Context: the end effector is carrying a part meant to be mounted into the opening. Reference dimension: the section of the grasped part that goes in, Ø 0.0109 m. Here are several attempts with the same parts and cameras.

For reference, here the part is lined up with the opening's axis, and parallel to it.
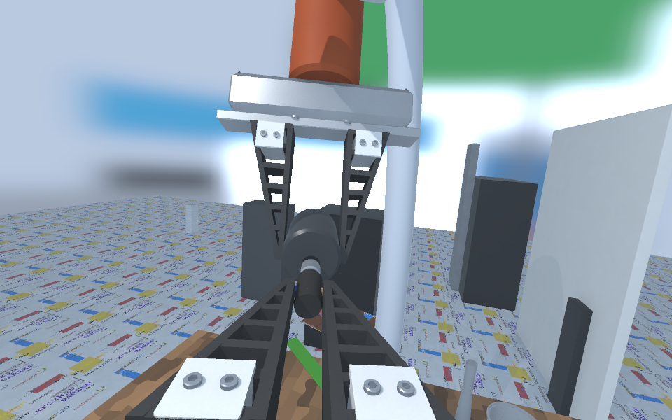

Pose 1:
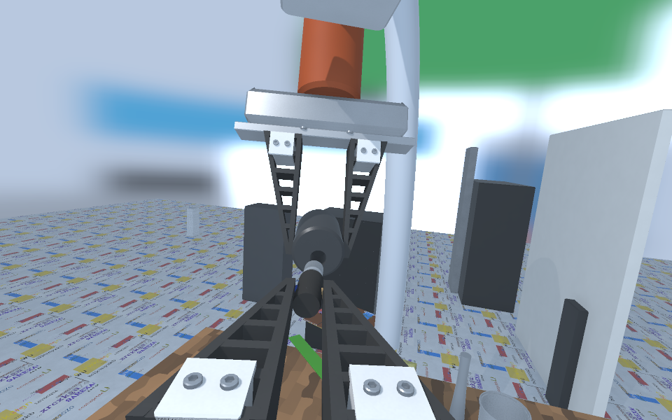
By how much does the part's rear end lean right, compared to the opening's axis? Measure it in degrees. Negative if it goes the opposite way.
-4
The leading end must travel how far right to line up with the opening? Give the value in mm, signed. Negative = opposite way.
2.2
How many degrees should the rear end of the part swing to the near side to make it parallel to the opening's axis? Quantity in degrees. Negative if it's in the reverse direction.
-1
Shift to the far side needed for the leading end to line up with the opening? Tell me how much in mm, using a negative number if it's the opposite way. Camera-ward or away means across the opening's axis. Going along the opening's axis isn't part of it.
4.1
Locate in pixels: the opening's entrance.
(318, 258)

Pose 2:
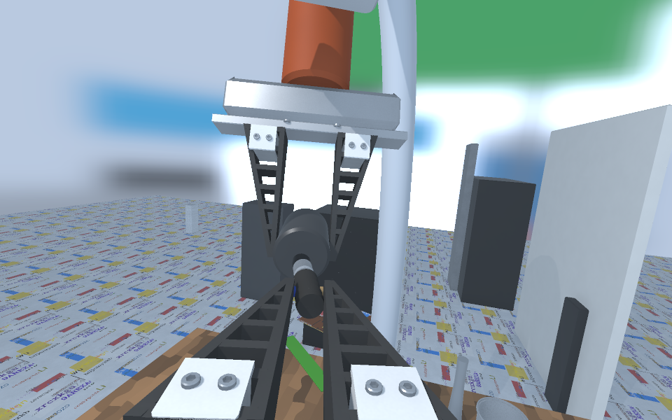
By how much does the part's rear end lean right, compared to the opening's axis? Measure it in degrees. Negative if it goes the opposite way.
8
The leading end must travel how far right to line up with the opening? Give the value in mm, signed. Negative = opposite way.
-0.9
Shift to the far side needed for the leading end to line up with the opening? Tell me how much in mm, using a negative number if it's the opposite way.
2.3
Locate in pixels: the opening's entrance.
(301, 262)

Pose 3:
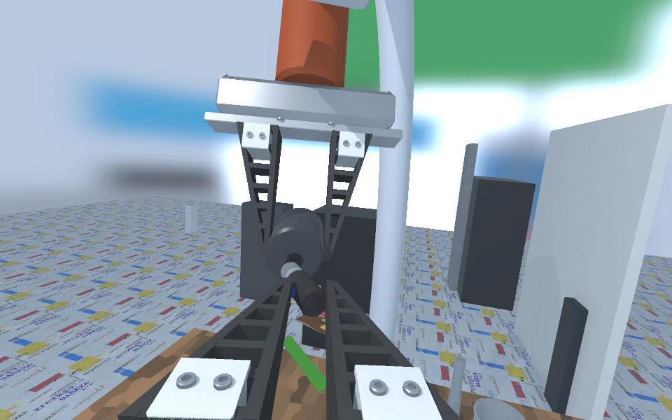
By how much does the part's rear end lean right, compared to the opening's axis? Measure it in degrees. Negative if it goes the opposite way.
19
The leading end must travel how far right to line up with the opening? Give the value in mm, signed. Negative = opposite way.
2.1
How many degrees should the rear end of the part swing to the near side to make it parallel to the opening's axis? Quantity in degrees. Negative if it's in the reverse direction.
-7
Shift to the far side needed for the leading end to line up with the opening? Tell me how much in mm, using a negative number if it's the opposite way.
-0.8
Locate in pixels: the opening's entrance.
(294, 262)

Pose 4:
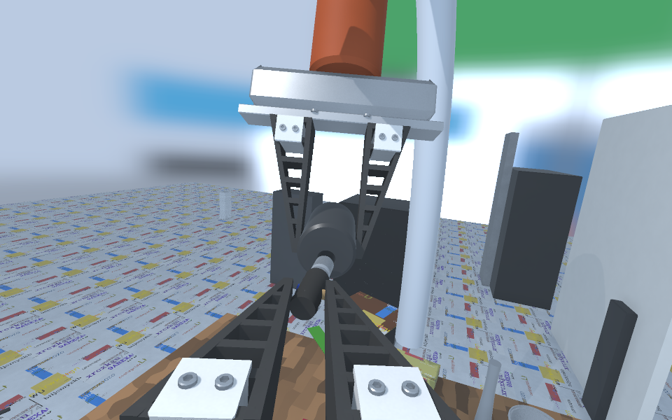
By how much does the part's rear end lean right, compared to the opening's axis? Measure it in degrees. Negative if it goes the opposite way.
-8
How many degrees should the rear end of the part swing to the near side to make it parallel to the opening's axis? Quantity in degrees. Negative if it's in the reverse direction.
5
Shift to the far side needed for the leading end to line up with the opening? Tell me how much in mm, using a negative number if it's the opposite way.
0.1
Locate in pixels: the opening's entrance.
(326, 259)
